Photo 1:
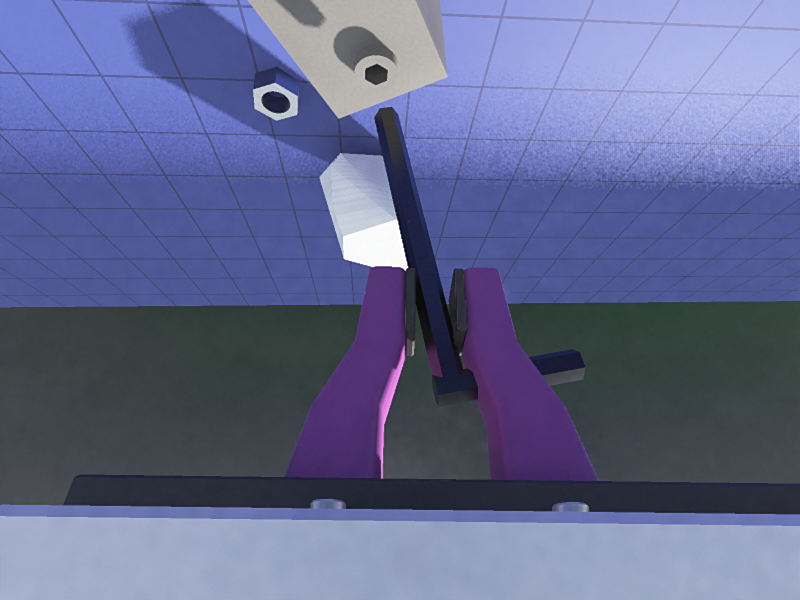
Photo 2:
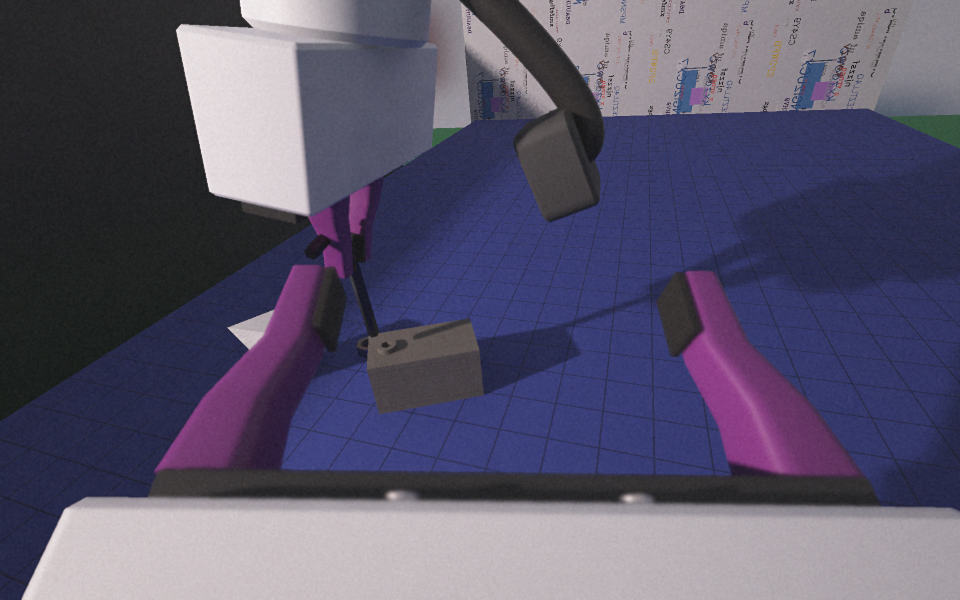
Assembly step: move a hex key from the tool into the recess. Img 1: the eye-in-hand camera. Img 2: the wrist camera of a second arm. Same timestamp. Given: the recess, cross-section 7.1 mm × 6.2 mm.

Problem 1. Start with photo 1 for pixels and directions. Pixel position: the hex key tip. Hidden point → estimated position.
(385, 115)

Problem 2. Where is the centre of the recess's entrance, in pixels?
(376, 74)

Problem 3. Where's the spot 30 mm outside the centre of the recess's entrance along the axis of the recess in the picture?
(378, 162)

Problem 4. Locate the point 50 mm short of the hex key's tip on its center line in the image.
(422, 268)

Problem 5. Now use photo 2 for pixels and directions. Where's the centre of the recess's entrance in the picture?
(386, 344)

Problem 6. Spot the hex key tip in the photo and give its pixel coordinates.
(374, 334)

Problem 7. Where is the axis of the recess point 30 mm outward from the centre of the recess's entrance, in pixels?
(376, 304)

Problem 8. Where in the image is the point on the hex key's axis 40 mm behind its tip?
(358, 283)

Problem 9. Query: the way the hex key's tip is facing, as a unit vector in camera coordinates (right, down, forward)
[0.07, 0.75, 0.66]

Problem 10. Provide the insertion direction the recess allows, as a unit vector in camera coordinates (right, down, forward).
[0.08, 0.84, 0.53]

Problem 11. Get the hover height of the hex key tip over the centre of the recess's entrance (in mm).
9.1 mm

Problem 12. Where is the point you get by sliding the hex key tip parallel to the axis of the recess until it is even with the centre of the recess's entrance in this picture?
(377, 345)

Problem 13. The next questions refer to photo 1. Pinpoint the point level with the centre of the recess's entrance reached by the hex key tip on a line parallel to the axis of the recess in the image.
(385, 90)

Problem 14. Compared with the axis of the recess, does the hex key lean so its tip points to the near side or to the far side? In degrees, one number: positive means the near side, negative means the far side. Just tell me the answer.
-3

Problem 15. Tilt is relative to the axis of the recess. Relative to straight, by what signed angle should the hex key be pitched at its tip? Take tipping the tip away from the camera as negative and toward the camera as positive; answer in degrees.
+3°

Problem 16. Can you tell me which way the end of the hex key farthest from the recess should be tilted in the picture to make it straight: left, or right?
Left

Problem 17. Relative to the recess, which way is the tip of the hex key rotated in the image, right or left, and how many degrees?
Left, 9 degrees

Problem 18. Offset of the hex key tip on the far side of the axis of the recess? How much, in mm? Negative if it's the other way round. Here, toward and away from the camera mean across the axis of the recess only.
5.3

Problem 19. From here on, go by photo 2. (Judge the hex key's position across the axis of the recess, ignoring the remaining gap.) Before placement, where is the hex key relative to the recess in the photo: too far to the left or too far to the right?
It's too far to the left.

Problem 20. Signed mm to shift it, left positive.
-5.8 mm
